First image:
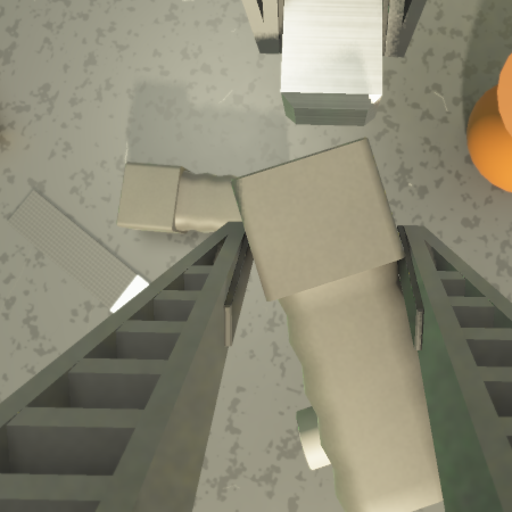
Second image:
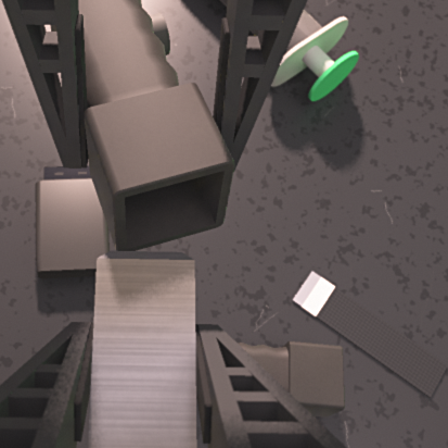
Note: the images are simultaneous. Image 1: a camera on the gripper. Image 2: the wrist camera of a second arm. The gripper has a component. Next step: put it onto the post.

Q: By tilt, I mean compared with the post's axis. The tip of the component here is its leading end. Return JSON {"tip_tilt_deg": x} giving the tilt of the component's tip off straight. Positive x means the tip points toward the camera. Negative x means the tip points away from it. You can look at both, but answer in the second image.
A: {"tip_tilt_deg": 9}
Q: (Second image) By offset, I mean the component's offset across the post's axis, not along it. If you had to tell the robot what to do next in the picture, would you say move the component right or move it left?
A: I'd say move it left.
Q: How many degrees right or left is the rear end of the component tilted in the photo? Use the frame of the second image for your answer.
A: 19° left.
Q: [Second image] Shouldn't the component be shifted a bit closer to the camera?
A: No
